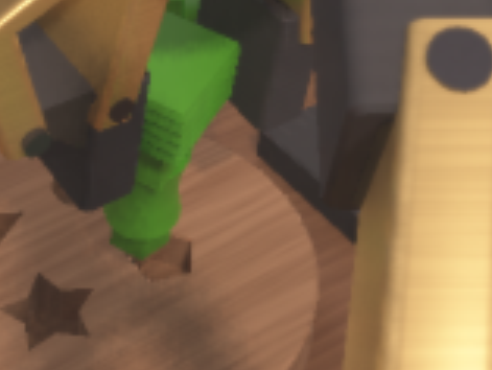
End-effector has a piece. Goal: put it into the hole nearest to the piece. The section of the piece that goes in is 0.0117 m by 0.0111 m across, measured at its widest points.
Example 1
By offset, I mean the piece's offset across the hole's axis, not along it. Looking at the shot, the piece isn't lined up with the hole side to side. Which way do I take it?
Right
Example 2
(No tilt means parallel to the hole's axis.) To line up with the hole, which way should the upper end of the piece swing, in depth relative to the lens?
Away from the lens
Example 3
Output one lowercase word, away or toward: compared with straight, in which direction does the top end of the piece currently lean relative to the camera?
toward
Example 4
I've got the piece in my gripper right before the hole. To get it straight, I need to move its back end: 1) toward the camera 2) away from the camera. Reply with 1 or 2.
2
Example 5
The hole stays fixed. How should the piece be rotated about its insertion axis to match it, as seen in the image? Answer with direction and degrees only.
clockwise 26.5 degrees
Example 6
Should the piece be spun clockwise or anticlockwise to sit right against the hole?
clockwise
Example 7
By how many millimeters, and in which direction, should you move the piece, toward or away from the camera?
3.0 mm away from the camera
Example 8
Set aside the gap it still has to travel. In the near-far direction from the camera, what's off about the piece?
It's too near the camera.
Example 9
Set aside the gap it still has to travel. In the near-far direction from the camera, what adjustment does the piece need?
Move it farther from the camera.
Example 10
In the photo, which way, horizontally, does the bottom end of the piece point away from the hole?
Left
